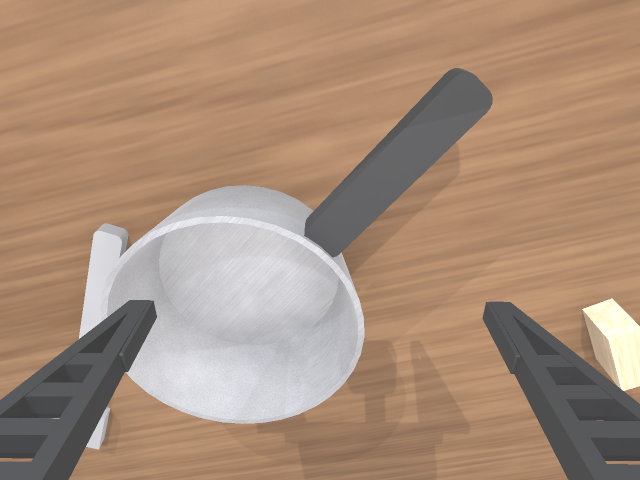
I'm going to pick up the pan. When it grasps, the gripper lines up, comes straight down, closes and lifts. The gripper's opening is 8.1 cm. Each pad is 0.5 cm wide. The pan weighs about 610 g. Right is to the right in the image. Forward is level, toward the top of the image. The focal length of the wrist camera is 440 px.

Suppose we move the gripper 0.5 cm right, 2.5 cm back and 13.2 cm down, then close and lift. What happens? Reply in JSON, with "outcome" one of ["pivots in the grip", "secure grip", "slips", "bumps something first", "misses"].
{"outcome": "bumps something first"}

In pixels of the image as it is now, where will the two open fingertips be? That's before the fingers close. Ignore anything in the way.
[255, 197] and [405, 198]

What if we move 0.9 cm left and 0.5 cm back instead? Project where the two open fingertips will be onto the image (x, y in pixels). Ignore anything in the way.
[123, 326] and [444, 327]

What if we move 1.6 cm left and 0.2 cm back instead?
[92, 314] and [417, 315]

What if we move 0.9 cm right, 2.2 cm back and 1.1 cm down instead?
[212, 346] and [489, 348]

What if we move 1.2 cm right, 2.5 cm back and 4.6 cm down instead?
[243, 286] and [465, 287]

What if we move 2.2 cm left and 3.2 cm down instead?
[120, 246] and [381, 247]

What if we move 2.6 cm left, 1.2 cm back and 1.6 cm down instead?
[92, 306] and [369, 307]
